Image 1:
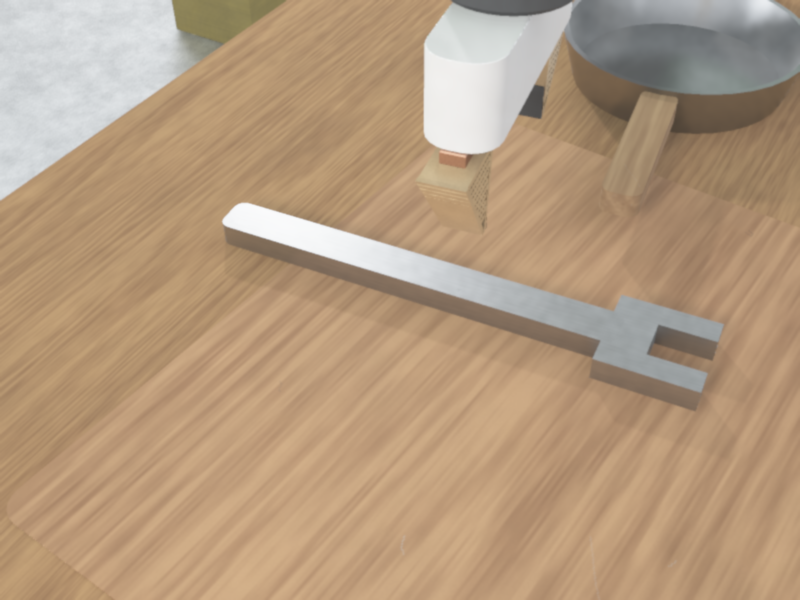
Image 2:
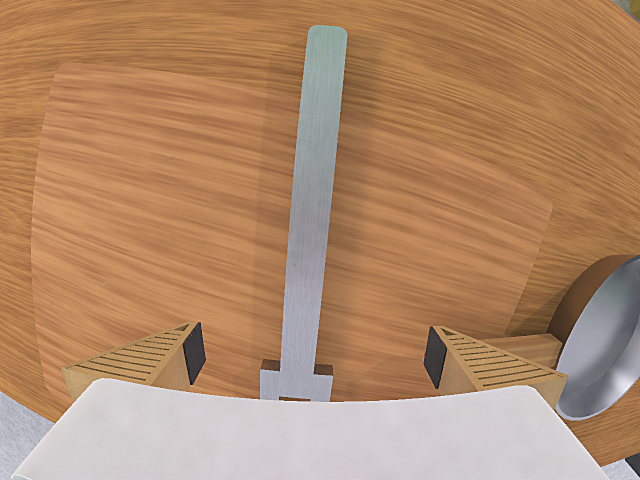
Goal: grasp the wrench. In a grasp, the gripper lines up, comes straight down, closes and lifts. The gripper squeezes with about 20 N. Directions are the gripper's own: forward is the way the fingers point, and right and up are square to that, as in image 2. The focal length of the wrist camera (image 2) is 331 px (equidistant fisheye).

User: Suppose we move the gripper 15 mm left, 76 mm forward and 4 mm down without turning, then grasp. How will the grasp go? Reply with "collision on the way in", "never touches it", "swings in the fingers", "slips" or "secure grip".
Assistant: secure grip

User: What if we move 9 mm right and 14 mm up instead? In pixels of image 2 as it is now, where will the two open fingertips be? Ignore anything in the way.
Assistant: (220, 310) and (451, 312)

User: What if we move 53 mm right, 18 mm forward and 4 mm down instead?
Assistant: (335, 333) and (511, 325)
